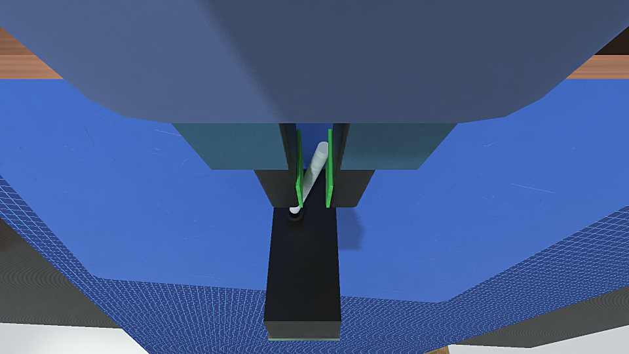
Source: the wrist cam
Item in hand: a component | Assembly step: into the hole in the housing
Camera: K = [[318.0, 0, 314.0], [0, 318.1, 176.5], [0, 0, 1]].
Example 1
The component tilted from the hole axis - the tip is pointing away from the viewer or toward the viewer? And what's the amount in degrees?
Away, 11 degrees
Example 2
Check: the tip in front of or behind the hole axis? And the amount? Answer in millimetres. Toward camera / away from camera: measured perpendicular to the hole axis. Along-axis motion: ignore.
Behind, 1.5 mm
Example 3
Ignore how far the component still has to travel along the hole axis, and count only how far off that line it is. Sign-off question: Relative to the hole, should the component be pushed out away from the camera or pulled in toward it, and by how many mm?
In toward the camera, 1.5 mm
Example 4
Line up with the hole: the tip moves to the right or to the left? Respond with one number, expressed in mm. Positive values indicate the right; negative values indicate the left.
-0.2
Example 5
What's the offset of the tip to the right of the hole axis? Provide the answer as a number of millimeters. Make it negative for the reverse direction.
+0.2
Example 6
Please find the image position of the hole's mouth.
x=294, y=213
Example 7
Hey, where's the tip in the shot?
x=294, y=208
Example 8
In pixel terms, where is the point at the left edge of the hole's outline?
x=289, y=214
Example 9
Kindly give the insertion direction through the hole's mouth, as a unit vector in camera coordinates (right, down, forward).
[0.00, 0.61, 0.79]
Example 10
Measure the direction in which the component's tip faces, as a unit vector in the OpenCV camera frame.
[-0.23, 0.45, 0.86]
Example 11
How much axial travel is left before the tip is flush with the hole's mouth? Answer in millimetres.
2.5 mm
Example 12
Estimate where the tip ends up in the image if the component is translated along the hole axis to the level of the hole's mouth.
x=294, y=211
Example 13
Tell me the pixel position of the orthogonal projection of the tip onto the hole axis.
x=294, y=211
